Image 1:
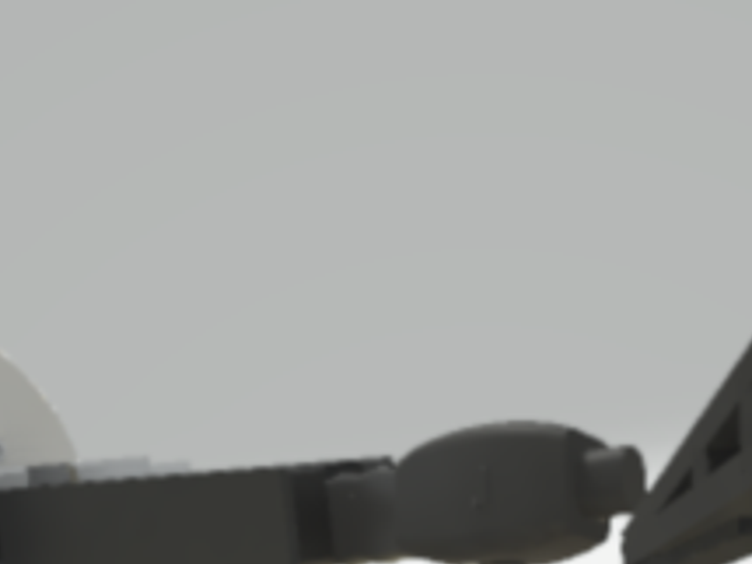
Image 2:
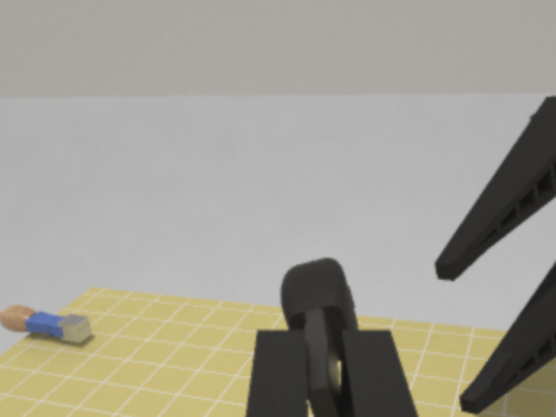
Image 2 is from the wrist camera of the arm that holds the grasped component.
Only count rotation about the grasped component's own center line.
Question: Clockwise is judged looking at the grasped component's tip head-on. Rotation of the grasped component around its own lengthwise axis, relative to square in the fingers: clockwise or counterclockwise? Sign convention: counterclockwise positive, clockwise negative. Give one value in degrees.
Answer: -16
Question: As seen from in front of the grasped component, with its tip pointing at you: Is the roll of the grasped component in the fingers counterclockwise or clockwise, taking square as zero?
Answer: Clockwise
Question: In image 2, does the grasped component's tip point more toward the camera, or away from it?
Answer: Away
